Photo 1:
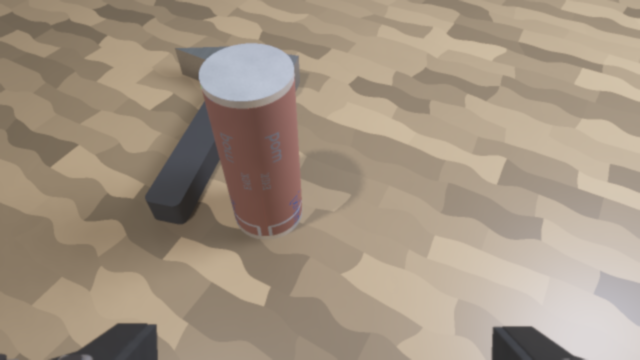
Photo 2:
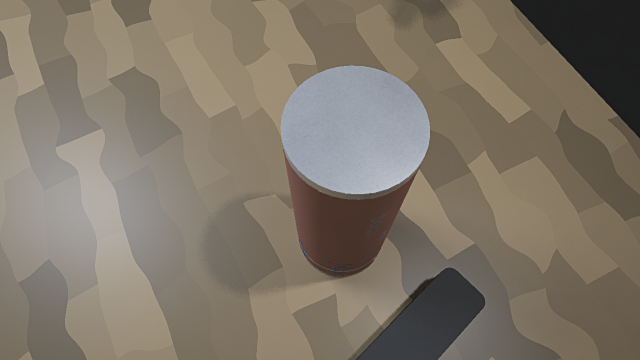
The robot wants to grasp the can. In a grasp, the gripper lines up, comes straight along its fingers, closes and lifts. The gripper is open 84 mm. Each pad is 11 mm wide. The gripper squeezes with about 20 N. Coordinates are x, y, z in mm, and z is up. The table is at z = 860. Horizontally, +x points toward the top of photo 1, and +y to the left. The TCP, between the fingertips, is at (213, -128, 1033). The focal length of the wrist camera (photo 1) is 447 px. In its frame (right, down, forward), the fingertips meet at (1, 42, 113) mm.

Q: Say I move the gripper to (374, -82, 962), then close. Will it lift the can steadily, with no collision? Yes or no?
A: Yes

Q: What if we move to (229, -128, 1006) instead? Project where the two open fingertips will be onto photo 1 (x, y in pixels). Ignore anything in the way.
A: (193, 323) and (454, 325)

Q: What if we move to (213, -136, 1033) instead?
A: (189, 344) and (522, 347)

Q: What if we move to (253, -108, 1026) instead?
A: (130, 227) and (390, 229)

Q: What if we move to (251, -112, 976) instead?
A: (181, 301) and (387, 302)
